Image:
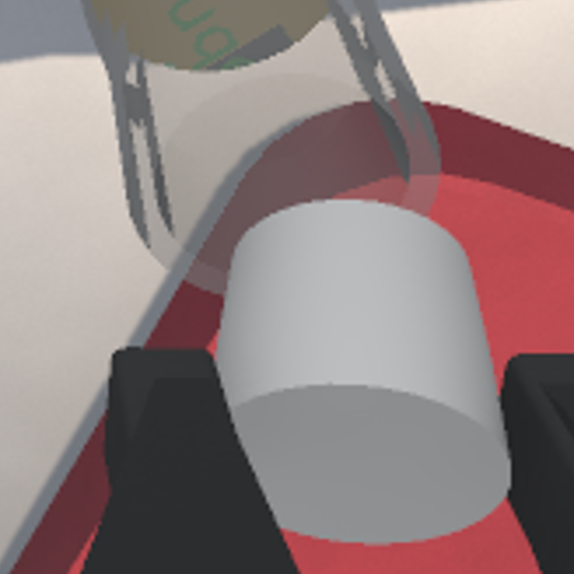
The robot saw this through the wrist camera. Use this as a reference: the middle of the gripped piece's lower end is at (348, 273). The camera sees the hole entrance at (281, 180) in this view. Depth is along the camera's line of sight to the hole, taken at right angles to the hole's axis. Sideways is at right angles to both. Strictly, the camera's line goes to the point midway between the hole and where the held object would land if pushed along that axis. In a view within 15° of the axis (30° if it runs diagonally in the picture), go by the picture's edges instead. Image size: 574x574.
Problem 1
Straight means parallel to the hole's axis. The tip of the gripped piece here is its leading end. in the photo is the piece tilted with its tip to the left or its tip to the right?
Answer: right
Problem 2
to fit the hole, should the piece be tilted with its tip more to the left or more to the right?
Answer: left
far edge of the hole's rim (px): (311, 274)
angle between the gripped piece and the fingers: 23°
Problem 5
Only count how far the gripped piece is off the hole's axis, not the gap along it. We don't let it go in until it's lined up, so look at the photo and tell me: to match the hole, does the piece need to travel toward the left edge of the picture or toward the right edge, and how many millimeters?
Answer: Toward the left edge, 3.7 mm
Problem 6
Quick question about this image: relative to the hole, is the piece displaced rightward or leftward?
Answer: It's displaced rightward.
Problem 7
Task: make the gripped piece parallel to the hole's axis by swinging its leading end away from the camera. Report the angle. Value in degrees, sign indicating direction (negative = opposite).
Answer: +12
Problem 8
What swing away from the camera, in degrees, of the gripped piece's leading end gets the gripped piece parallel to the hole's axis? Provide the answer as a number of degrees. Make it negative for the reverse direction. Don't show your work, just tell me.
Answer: +12
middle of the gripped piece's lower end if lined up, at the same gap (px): (295, 227)
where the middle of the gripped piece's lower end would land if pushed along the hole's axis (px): (332, 225)
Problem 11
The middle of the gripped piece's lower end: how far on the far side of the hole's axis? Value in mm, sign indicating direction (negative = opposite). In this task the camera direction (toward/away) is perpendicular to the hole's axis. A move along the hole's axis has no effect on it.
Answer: +7.3
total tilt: 17°
